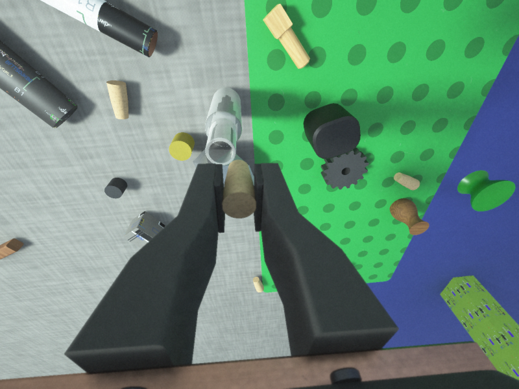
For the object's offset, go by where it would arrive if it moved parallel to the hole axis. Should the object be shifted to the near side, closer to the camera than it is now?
No
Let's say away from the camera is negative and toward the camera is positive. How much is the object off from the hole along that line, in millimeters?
+3.5 mm
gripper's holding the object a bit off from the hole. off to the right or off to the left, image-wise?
to the right
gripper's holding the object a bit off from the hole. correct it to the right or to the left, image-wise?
to the left
